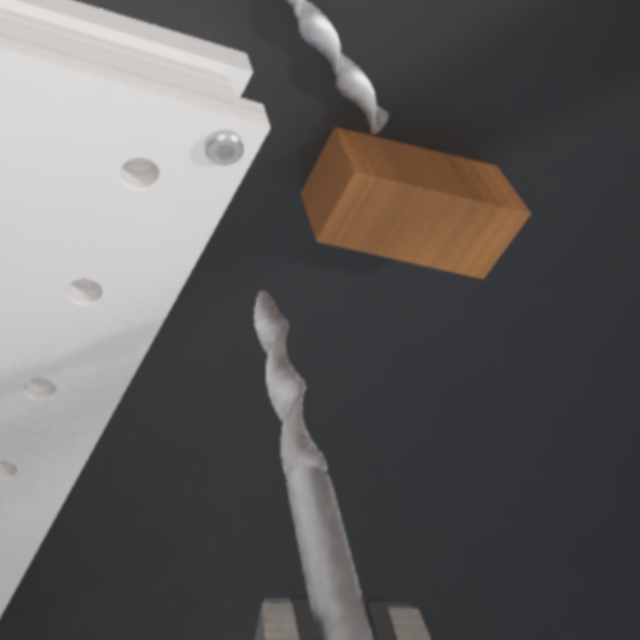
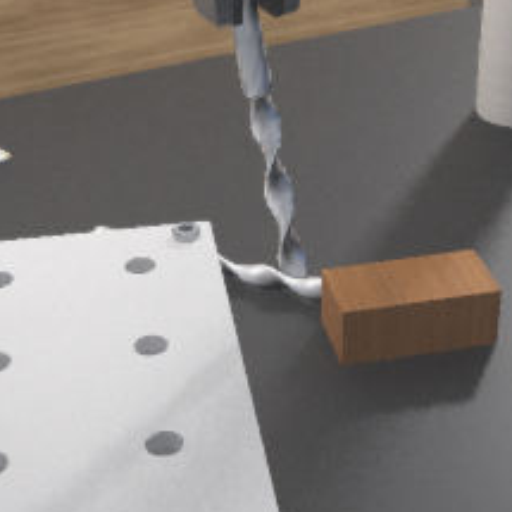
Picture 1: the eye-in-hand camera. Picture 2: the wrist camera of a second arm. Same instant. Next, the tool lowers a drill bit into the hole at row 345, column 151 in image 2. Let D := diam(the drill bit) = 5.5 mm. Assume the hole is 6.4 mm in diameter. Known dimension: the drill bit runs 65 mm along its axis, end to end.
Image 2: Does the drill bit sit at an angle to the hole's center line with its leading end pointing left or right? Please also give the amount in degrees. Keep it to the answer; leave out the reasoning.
9° right

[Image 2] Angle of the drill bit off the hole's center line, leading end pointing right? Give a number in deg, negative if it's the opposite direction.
9

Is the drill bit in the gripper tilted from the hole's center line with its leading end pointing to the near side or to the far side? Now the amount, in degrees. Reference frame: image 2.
11° to the near side

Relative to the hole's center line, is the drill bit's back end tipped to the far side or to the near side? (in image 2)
Far side

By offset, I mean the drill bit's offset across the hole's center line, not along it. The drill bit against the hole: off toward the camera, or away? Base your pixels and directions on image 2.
away
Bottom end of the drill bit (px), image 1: (267, 303)
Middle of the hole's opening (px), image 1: (84, 292)
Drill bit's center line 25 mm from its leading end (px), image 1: (292, 413)
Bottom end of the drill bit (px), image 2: (295, 274)
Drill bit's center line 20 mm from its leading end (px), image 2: (275, 177)
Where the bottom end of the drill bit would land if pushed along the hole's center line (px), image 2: (295, 292)
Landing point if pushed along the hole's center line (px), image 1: (263, 285)
